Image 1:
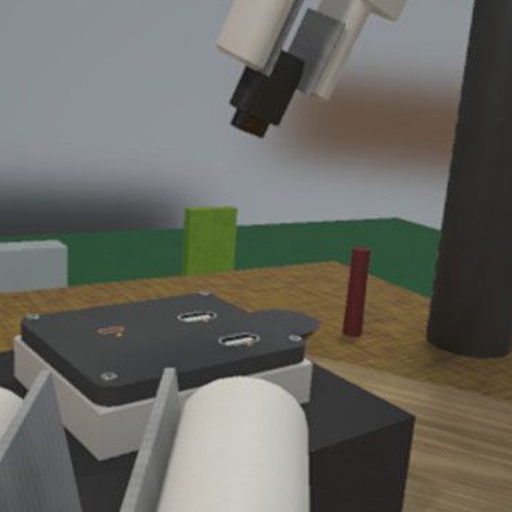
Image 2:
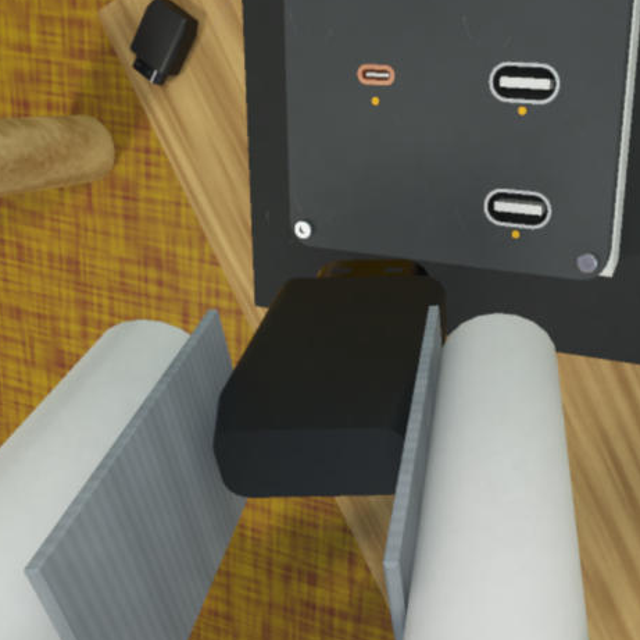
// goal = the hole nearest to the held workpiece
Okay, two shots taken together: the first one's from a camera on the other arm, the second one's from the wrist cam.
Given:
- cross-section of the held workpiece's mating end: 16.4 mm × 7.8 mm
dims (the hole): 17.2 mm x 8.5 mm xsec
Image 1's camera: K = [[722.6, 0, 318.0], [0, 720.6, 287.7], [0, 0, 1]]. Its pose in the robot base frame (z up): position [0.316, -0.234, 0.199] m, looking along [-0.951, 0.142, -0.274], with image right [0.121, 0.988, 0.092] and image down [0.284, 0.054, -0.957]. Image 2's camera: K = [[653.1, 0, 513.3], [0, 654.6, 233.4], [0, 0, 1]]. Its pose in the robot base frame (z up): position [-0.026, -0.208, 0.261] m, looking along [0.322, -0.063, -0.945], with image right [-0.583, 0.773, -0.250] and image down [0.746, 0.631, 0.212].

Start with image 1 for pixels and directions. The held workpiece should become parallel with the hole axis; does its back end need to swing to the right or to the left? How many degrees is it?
left, 21.0 degrees

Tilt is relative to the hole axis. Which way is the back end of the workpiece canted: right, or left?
It's canted right.

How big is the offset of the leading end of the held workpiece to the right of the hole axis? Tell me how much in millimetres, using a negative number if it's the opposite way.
-2.6

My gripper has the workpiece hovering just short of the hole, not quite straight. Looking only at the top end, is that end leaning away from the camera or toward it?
Toward the camera.

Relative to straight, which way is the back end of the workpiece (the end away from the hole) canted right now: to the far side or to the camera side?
Camera side

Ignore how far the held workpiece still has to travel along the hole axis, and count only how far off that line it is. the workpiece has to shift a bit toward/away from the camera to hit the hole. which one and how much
toward, 3.9 mm
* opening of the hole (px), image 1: (239, 339)
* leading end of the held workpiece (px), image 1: (246, 131)
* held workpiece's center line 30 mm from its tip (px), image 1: (279, 60)
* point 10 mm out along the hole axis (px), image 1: (240, 317)
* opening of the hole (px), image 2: (517, 208)
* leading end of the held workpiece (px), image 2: (374, 281)
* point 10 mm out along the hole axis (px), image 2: (507, 215)
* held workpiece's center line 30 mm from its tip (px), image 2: (324, 432)
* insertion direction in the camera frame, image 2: [0.25, -0.21, 0.94]
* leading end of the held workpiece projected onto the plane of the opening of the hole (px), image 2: (519, 191)
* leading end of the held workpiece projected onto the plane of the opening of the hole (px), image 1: (233, 335)
